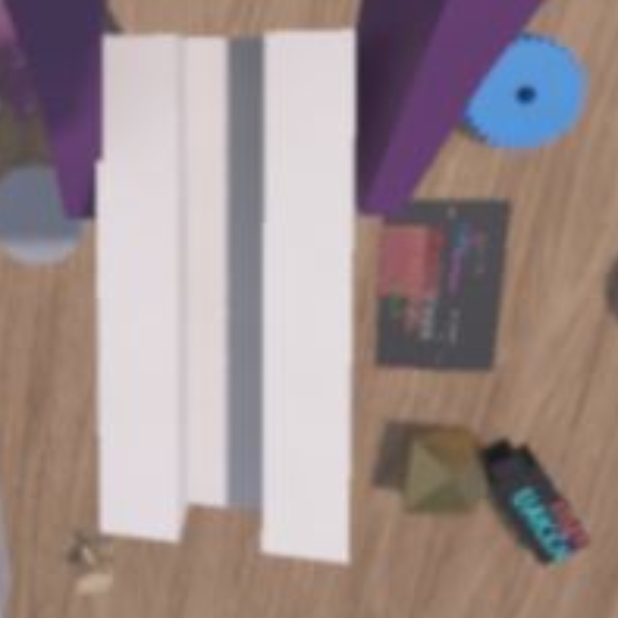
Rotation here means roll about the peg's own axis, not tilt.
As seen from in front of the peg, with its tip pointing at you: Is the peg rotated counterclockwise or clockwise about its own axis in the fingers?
Counterclockwise

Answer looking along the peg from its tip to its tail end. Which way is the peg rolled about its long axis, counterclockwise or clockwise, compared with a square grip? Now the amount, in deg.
13° counterclockwise
